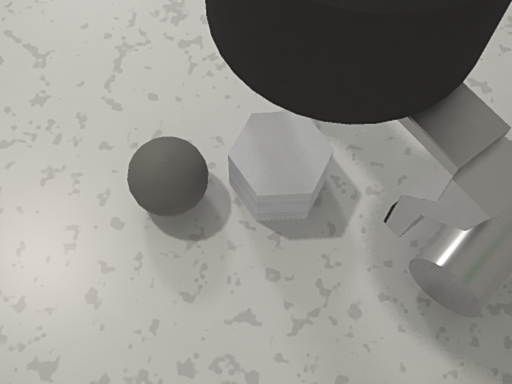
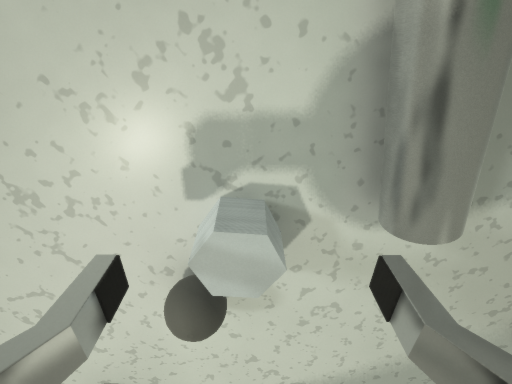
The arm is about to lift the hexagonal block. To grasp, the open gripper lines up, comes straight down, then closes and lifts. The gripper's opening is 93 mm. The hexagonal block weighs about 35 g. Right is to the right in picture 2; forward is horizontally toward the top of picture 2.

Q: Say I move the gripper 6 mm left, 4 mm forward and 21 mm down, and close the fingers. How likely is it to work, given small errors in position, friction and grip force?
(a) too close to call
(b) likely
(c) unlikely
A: a

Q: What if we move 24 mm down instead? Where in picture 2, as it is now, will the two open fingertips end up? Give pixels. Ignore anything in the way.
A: (147, 231) and (351, 232)

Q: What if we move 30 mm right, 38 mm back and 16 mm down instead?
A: (217, 300) and (402, 300)

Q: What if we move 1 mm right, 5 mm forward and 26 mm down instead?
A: (148, 220) and (353, 221)
